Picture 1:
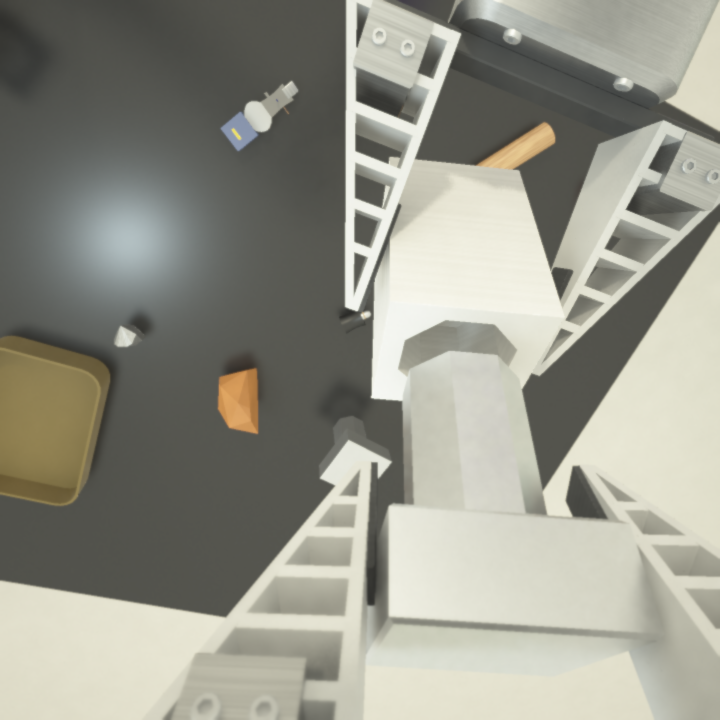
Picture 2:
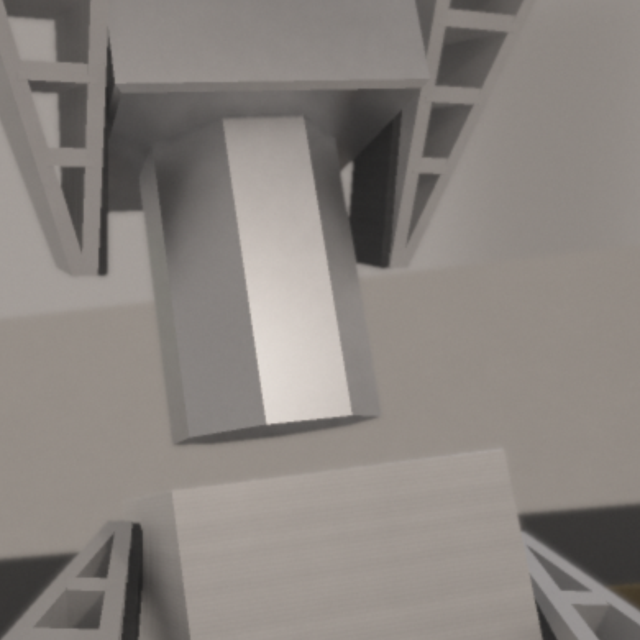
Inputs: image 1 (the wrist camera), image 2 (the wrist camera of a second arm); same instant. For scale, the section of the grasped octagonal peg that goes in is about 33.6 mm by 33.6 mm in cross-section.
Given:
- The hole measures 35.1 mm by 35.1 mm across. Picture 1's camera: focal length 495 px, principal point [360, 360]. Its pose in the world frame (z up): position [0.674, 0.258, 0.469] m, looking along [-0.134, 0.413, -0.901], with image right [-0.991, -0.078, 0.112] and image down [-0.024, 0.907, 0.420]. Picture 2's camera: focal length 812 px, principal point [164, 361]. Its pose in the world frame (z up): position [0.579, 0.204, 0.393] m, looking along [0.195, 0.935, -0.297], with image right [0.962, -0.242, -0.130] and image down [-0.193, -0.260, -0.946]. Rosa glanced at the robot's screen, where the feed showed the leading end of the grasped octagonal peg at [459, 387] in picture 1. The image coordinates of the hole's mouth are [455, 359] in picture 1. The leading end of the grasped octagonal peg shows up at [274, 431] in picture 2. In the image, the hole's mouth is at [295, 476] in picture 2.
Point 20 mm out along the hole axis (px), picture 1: [461, 413]
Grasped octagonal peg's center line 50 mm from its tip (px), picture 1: [476, 549]
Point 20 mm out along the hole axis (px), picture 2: [277, 360]
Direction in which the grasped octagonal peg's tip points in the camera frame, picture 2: [0.12, 0.98, -0.17]
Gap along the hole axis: 8.2 mm
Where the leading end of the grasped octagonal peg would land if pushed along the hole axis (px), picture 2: [281, 478]
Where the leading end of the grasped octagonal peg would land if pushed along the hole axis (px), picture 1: [456, 366]
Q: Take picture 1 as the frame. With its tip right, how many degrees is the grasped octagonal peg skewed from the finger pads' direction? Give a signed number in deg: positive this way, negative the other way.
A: 0
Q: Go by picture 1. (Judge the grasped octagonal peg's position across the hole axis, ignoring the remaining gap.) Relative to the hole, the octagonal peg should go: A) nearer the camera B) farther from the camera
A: A
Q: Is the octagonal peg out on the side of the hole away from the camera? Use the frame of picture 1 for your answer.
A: Yes
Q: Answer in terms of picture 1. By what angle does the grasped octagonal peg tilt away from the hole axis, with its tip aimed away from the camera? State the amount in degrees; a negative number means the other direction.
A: 0
